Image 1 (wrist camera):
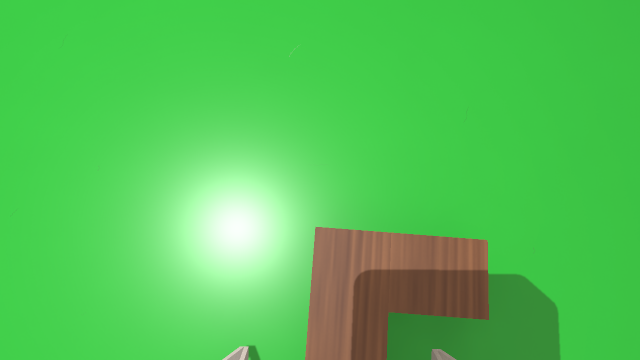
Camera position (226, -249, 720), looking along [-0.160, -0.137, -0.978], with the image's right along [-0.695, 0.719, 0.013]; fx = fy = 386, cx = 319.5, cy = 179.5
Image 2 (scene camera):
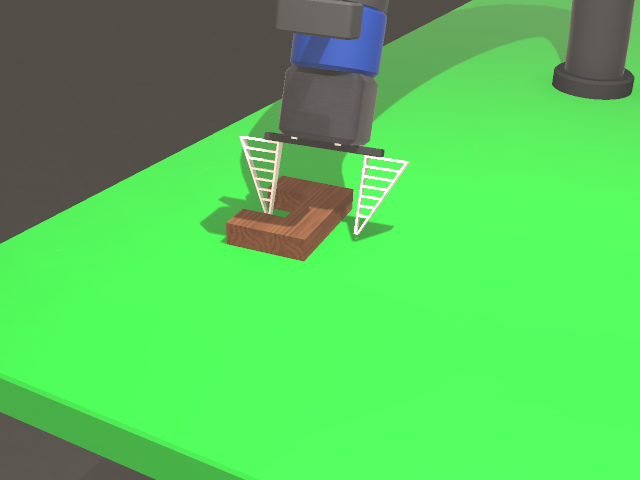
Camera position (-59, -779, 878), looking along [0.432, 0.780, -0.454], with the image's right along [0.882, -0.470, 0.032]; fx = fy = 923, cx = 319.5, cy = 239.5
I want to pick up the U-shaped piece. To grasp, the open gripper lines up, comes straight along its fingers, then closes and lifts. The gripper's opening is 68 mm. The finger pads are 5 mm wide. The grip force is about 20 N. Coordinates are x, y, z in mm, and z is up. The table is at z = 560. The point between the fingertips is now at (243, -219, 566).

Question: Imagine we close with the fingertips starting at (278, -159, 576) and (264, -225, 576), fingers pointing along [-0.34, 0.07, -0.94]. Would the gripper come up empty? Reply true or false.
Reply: true
